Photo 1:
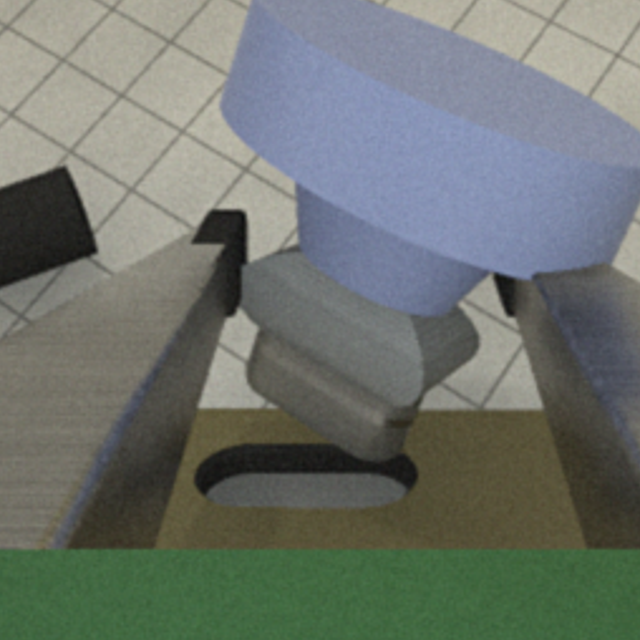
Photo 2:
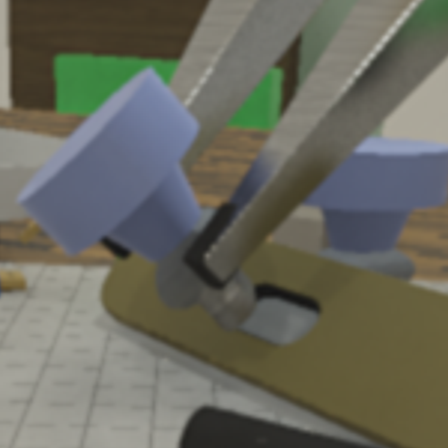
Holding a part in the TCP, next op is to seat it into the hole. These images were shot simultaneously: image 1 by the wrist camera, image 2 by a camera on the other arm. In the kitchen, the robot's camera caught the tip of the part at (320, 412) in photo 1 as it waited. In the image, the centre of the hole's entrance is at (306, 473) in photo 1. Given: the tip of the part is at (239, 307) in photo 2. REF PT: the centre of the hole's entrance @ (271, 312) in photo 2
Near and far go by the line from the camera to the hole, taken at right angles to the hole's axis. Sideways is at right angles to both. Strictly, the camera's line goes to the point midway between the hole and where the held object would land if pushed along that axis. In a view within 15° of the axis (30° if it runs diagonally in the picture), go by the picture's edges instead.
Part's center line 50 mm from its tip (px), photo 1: (439, 98)
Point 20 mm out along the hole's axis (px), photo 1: (301, 349)
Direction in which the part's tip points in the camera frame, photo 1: [-0.33, 0.88, 0.34]
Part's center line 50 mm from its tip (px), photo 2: (97, 149)
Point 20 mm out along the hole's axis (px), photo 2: (232, 255)
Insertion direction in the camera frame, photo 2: [0.49, 0.57, 0.66]
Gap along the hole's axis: 6.8 mm
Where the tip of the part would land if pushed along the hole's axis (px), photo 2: (253, 326)
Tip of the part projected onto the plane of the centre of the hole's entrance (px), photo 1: (321, 453)
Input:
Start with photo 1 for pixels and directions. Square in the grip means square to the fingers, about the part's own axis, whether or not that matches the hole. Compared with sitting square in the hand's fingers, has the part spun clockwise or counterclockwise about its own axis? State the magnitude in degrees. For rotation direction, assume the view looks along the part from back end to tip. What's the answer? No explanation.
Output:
Clockwise, 29.6 degrees
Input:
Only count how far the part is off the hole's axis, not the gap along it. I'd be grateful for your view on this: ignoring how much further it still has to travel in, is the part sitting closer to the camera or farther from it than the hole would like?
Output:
farther
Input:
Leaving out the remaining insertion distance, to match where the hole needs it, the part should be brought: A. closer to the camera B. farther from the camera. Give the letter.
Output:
A
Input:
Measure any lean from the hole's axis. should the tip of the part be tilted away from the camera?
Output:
no
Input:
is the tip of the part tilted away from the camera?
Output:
yes
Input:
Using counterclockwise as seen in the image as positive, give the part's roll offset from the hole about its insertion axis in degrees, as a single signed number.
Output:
-28.2
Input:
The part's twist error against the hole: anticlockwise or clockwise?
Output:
The twist error is clockwise.
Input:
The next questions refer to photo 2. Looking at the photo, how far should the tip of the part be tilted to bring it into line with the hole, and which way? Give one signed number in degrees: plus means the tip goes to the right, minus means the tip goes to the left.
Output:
-7.0°
